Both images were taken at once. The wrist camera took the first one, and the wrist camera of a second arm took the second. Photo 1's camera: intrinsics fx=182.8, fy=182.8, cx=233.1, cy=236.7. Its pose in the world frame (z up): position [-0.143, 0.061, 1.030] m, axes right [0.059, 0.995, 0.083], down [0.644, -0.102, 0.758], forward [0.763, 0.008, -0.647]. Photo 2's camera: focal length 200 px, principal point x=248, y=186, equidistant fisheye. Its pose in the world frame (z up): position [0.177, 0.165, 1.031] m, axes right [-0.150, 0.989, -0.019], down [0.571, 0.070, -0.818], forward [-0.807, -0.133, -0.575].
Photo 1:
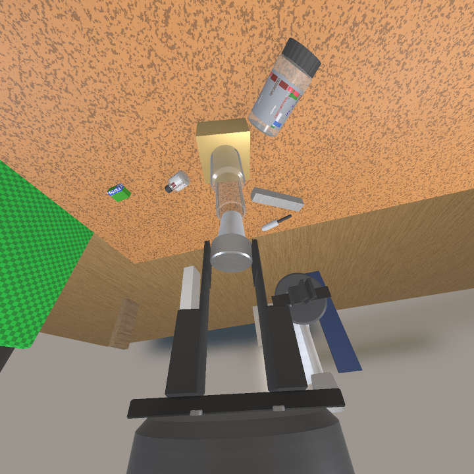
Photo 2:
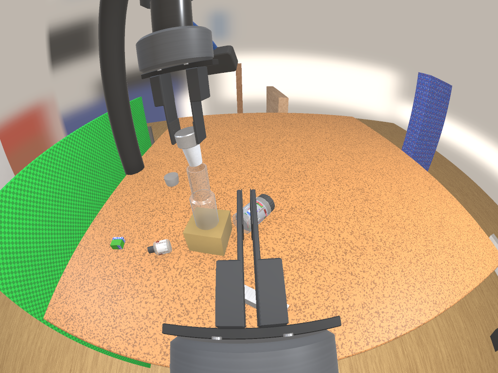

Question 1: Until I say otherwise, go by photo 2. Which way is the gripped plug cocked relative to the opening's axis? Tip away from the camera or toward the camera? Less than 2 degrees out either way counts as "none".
none

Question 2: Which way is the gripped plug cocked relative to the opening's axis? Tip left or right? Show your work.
Tip at x=195, y=163
30 mm back along its center line: x=189, y=142
If it were straight, that would be at x=192, y=141
The difference has a component of 2.7 px left
At about 0.81 px/mm, that's 2.7 / 0.81 = 3.3 mm
Its rear end leans asin(3.3 / 30) = 6° that way, so its tip points right
Answer: right
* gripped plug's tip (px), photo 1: x=231, y=217
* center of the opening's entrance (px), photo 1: x=231, y=213
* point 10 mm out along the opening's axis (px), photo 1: x=232, y=220
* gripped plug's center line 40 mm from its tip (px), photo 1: x=231, y=257
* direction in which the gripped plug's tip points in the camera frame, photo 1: [0.01, -0.80, 0.60]
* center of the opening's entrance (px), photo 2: x=196, y=167
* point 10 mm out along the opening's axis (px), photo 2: x=195, y=160
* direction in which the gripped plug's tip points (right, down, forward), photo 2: [0.12, 0.78, 0.61]
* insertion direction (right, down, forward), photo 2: [0.02, 0.82, 0.57]
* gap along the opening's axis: 6.3 mm
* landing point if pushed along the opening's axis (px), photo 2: x=196, y=167
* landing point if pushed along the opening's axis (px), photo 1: x=231, y=212

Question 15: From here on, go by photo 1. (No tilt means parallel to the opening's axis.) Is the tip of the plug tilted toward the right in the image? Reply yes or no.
yes

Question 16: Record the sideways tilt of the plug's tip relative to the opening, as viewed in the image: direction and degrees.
Right, 5°
